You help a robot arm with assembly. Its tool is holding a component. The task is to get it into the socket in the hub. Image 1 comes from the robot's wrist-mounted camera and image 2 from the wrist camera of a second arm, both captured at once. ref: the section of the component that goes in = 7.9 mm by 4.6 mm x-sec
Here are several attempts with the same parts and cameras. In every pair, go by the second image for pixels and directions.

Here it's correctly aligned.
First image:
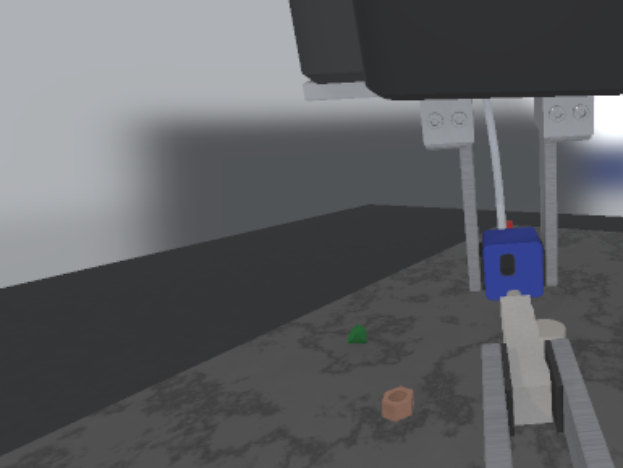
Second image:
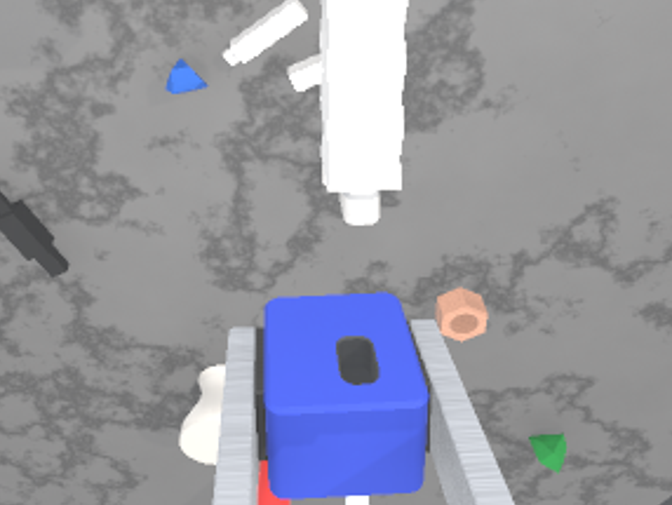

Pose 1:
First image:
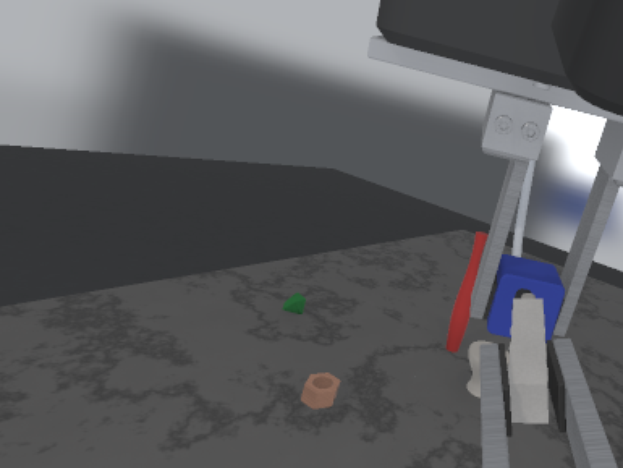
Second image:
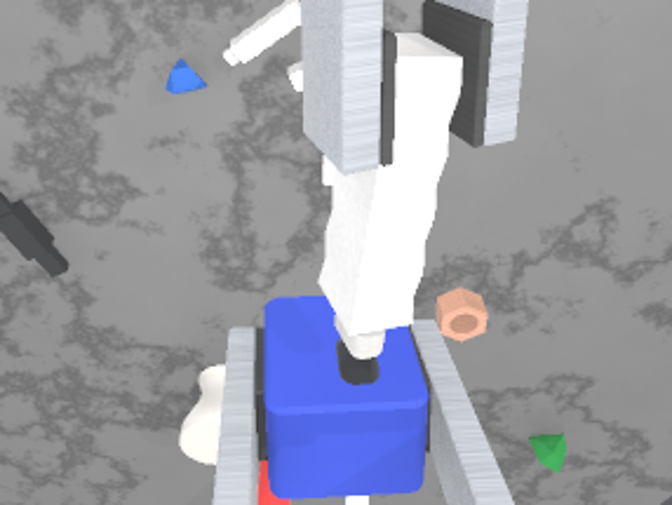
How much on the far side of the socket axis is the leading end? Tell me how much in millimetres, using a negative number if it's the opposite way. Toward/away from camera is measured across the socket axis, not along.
-3.1

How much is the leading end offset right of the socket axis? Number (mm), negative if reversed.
0.0

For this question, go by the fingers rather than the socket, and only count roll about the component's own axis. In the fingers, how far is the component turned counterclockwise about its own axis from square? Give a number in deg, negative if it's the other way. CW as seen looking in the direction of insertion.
0

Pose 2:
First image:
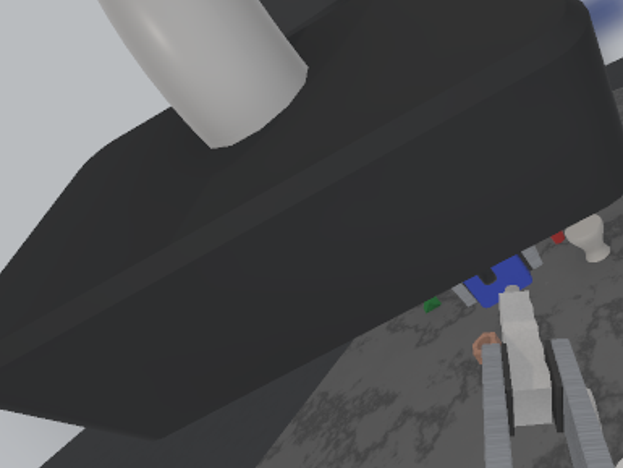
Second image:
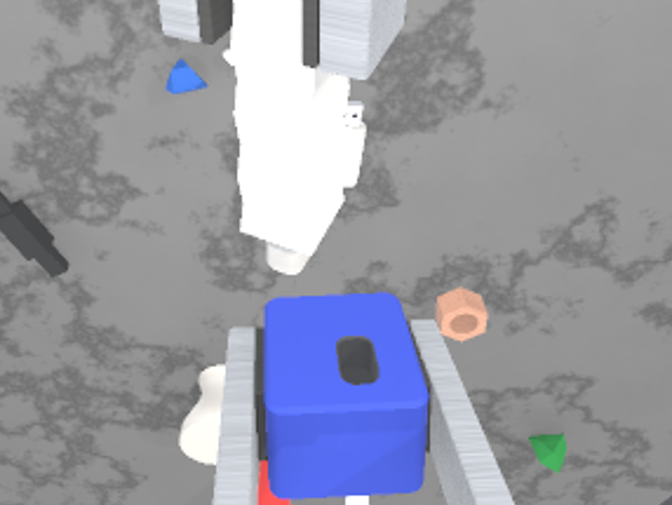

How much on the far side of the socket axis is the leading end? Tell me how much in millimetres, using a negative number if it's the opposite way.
-6.4

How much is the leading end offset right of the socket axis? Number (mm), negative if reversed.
-8.4

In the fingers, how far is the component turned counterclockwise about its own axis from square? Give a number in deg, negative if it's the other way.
0
